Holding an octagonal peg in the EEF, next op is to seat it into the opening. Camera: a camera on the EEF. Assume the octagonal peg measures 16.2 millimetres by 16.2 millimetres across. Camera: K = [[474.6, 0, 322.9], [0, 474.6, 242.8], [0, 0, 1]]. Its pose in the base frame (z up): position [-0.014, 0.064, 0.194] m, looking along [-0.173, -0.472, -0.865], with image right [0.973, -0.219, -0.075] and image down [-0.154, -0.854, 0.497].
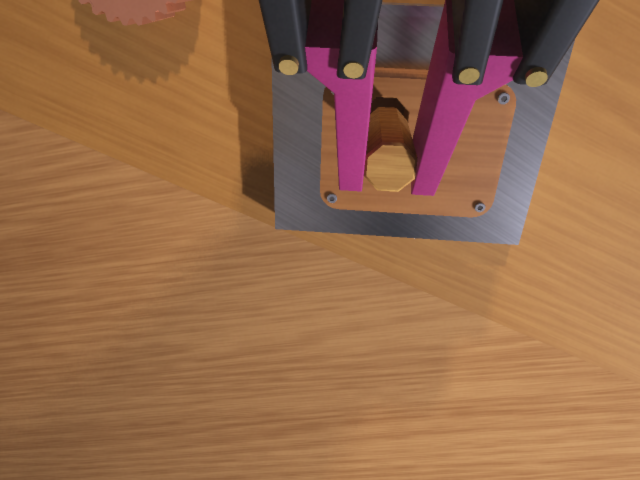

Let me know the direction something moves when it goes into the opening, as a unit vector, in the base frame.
[0.00, 0.00, -1.00]
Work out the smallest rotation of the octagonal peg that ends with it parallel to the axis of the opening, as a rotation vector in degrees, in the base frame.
[0, 0, 0]
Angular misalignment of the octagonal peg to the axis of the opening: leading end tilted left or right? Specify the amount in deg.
0.1° right
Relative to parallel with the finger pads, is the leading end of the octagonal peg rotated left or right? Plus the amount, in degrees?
0.1° right
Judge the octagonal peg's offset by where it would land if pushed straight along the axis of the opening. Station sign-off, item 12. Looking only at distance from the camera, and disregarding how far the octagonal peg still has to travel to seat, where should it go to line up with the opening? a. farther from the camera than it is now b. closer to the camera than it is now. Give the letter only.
b
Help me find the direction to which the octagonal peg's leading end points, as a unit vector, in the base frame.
[0.00, 0.00, -1.00]
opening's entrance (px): (384, 120)
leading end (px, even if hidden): (385, 127)
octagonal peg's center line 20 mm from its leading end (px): (387, 143)
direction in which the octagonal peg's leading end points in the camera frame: [0.08, -0.50, 0.86]
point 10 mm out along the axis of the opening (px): (385, 127)
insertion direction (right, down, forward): [0.08, -0.50, 0.86]
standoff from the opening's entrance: 7.2 mm
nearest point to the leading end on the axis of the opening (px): (385, 125)
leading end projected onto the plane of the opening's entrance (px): (384, 122)
